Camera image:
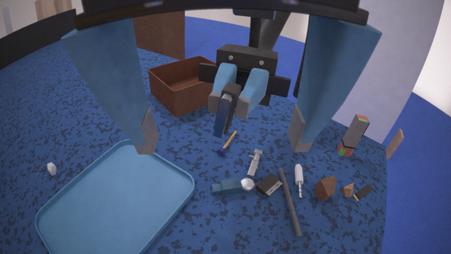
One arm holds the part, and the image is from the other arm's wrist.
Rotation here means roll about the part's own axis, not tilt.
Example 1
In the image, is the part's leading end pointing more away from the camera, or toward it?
Toward
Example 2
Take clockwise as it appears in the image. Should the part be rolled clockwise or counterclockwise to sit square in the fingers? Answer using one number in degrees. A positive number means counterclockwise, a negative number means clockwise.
8
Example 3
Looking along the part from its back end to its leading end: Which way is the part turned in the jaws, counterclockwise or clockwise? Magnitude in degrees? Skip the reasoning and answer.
Counterclockwise, 8°
